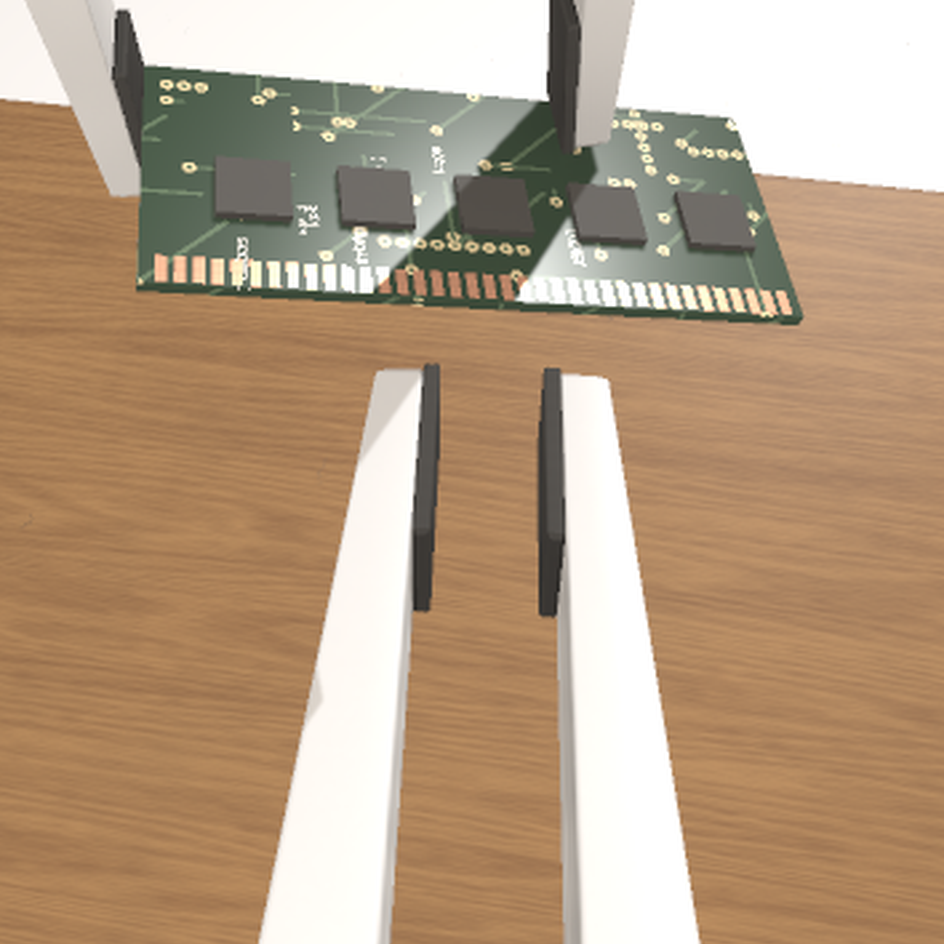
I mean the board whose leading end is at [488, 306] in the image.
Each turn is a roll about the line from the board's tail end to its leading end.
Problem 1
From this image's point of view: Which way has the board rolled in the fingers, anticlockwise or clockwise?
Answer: clockwise
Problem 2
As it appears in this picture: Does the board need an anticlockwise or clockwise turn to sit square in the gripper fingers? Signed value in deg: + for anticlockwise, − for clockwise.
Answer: 14
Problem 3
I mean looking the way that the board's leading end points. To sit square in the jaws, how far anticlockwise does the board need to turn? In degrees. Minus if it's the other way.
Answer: -14
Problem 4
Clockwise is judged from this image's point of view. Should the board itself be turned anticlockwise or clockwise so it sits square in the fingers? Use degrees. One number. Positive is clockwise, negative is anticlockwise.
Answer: -14
